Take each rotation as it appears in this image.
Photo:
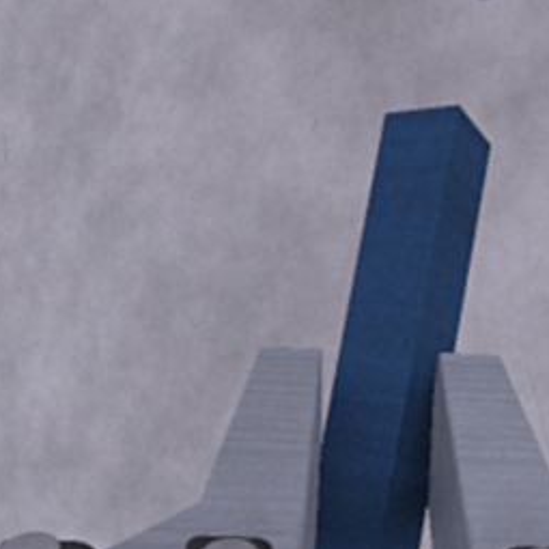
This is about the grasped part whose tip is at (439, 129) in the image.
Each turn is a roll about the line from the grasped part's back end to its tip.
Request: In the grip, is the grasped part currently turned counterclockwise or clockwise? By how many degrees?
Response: counterclockwise, 32.4 deg
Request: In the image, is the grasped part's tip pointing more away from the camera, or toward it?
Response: away
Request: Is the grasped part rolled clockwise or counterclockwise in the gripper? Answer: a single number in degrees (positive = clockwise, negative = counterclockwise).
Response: -32.4
